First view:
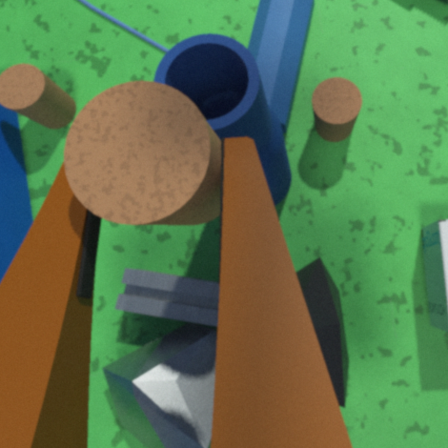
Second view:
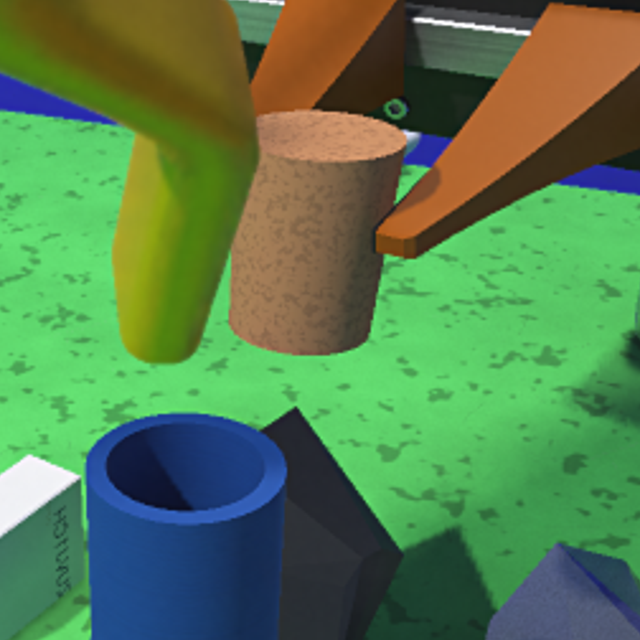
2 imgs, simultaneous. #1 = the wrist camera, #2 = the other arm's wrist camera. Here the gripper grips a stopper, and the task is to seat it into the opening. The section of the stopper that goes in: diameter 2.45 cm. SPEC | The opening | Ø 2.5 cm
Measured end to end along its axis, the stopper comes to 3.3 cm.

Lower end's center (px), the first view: (192, 179)
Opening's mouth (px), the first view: (206, 80)
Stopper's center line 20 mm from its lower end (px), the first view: (163, 164)
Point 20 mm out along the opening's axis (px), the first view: (186, 43)
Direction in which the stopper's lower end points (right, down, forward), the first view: [0.02, 0.15, 0.99]
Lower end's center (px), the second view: (298, 325)
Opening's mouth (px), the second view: (184, 465)
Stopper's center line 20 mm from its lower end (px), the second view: (311, 213)
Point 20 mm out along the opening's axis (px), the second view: (185, 355)
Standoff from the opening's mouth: 10.5 mm
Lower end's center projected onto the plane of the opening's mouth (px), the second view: (295, 378)
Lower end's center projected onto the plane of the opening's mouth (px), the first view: (202, 188)

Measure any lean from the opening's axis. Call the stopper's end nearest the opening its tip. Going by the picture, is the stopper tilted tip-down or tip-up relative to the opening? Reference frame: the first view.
tip-up

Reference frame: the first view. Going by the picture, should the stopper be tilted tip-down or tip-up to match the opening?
tip-down

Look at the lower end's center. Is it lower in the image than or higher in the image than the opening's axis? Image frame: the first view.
Lower

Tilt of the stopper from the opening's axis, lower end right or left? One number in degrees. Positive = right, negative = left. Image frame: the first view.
1

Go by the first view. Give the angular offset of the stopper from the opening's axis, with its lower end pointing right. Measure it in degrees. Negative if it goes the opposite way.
1
